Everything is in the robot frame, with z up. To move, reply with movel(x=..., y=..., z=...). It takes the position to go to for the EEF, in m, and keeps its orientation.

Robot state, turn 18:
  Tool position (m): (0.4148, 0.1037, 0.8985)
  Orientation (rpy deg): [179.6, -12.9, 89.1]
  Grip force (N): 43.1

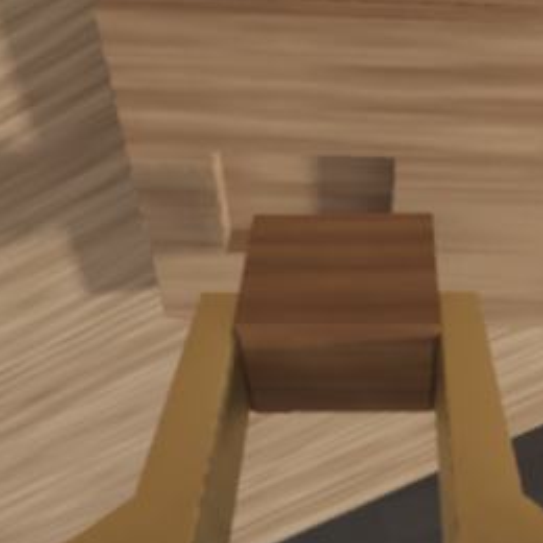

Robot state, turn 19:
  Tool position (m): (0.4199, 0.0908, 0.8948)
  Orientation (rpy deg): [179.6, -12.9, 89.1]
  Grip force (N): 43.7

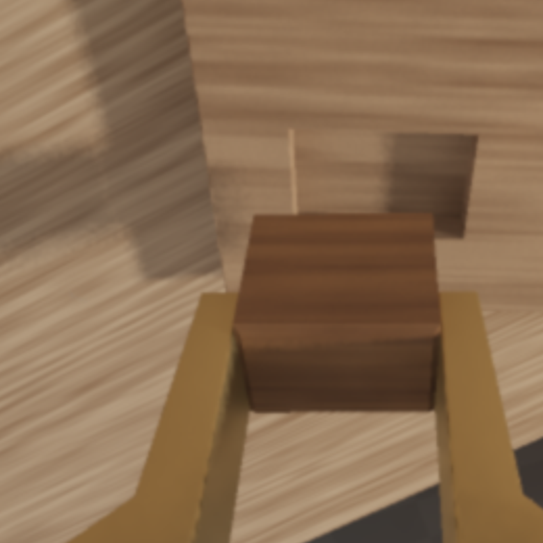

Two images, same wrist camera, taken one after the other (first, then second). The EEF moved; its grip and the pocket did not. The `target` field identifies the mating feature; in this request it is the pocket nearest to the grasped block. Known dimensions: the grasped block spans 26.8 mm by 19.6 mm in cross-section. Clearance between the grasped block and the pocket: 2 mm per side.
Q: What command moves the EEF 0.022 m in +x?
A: movel(x=0.4419, y=0.0908, z=0.8948)
